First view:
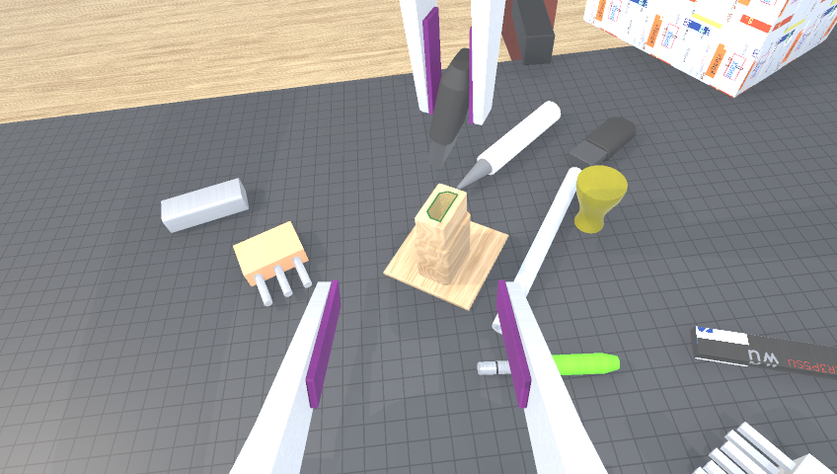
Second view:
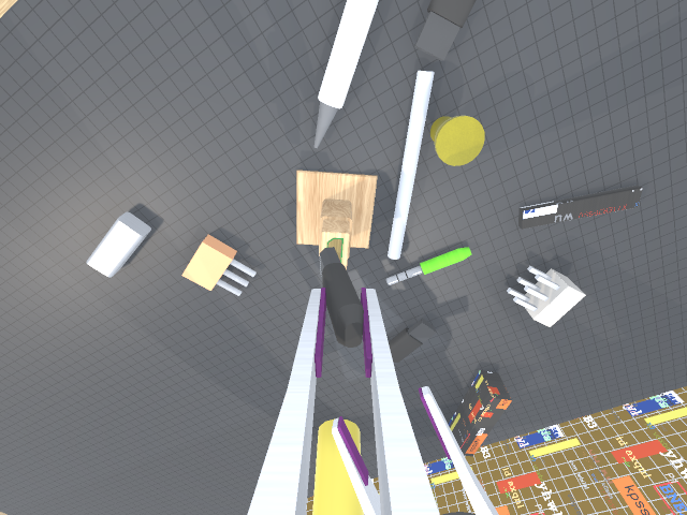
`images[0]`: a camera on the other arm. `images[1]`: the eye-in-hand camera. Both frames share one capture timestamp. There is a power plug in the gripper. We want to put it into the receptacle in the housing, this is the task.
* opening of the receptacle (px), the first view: (441,205)
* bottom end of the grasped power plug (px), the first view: (440,153)
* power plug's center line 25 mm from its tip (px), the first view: (450,115)
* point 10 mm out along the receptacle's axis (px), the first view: (440,191)
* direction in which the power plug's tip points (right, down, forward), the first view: [-0.13, 0.50, 0.85]
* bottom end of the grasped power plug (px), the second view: (327,262)
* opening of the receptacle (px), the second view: (334,252)
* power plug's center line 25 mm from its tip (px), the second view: (337,290)
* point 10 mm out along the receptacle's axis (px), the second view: (334,261)
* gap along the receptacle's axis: 26.6 mm
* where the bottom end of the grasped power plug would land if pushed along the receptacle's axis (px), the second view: (328,239)
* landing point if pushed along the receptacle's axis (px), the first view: (442,191)

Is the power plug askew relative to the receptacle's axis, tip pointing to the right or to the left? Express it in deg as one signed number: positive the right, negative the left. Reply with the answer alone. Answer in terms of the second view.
-13.6

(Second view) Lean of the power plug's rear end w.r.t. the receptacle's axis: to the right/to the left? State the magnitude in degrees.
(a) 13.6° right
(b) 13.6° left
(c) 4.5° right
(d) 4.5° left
a

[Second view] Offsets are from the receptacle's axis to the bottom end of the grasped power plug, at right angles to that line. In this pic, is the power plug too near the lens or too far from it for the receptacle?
Too near

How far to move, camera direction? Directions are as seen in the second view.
8.9 mm away from the camera.

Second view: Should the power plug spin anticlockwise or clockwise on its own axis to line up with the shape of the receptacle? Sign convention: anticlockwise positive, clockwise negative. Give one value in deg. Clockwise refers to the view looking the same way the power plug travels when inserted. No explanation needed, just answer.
-4.0

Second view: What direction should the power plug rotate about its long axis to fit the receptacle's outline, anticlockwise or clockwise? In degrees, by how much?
4.0° clockwise

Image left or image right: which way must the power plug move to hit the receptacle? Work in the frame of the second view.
Image right

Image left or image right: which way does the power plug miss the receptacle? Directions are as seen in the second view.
Image left

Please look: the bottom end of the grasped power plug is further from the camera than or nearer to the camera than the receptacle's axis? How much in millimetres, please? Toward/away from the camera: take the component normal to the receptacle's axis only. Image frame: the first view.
9.6 mm further

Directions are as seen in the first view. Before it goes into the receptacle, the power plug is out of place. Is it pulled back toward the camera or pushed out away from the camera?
Pushed out
